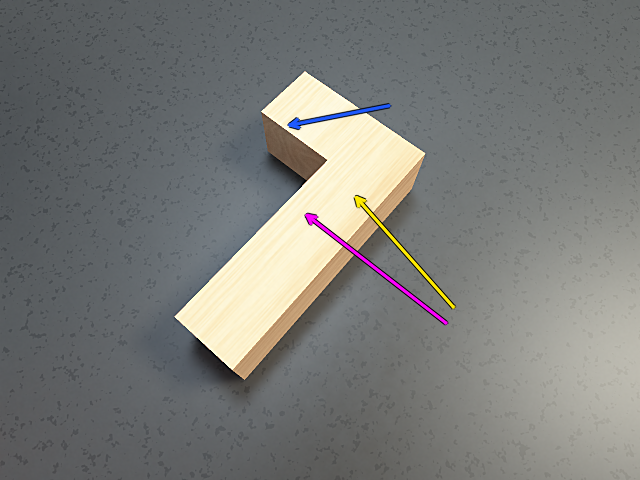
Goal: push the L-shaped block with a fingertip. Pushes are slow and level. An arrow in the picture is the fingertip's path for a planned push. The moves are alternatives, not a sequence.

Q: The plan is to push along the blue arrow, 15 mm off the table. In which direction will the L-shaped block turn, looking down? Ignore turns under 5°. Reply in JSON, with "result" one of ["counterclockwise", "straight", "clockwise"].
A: {"result": "counterclockwise"}

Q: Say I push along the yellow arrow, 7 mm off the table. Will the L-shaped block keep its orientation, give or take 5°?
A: No.

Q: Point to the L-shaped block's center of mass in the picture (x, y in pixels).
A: (311, 215)
